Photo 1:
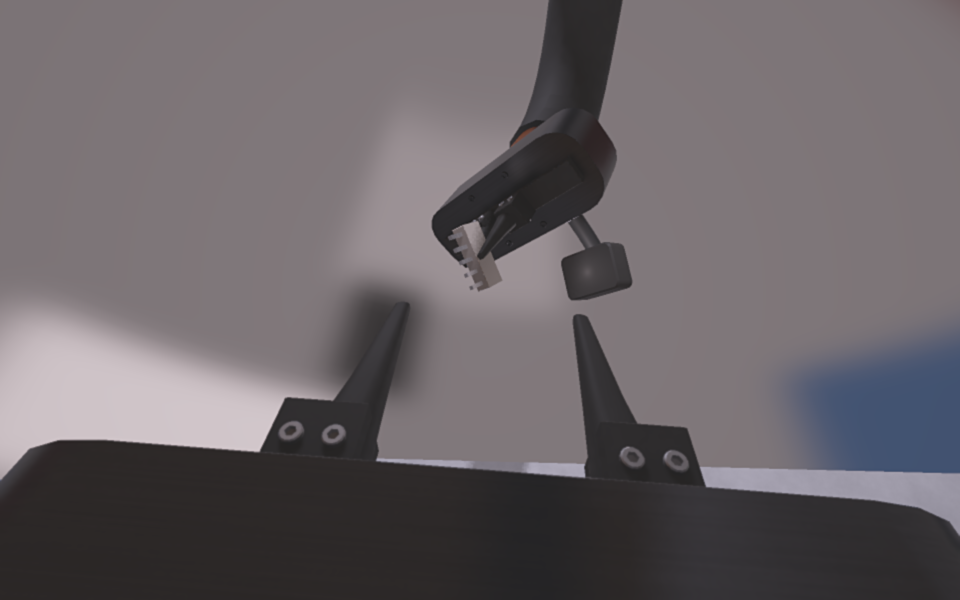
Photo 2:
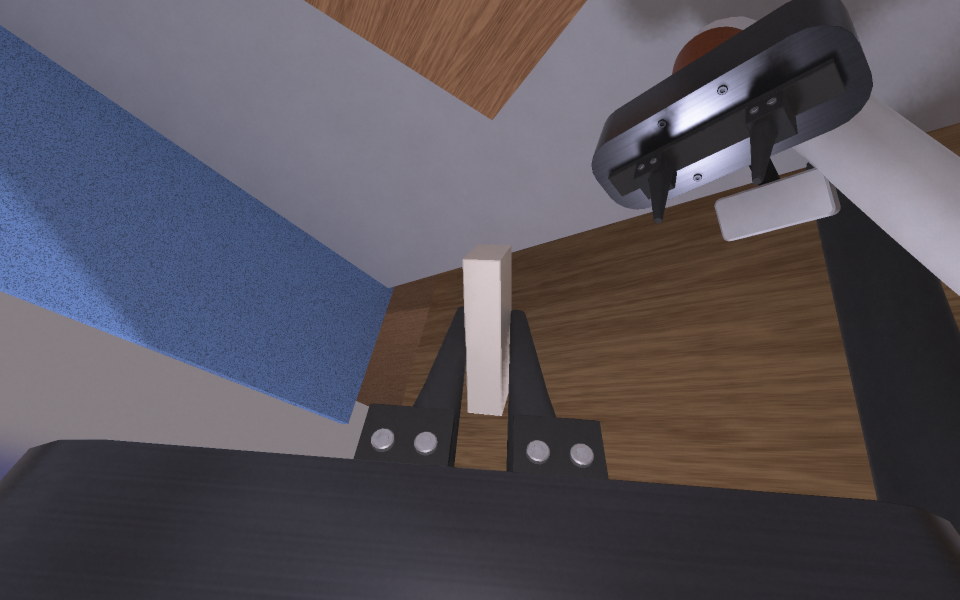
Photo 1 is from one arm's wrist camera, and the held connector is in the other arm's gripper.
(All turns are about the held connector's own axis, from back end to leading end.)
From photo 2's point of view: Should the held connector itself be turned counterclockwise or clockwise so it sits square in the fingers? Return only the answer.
Clockwise
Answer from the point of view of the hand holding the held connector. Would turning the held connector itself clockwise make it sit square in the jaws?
Yes
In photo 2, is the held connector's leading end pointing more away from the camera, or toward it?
Away
